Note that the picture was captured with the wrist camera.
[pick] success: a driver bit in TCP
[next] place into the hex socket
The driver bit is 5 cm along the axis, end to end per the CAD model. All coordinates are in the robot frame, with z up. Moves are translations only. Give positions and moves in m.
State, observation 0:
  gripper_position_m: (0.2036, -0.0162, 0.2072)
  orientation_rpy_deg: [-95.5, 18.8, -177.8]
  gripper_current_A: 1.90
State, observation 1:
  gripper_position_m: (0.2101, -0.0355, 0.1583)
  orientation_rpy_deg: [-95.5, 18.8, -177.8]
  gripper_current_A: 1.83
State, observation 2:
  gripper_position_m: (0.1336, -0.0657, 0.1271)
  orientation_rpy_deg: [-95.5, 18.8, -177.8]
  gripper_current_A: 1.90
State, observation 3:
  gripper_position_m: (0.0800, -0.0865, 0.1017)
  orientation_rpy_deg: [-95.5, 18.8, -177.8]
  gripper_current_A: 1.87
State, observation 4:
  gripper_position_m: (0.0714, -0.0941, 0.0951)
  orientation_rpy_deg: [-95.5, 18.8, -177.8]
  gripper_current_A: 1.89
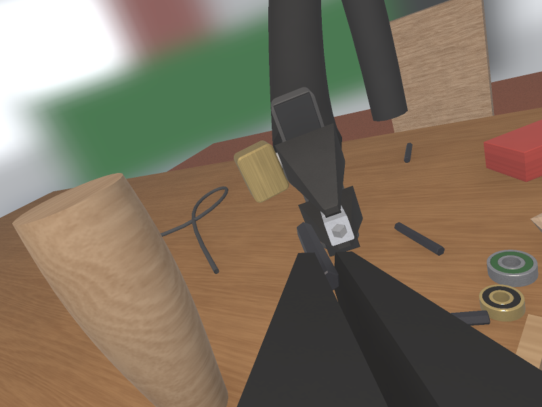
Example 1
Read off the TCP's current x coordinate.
0.0714 m

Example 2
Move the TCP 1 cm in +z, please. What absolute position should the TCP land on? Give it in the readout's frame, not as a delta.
(0.0714, -0.0941, 0.1051)

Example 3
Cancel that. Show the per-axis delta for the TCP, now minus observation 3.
(-0.0086, -0.0076, -0.0066)
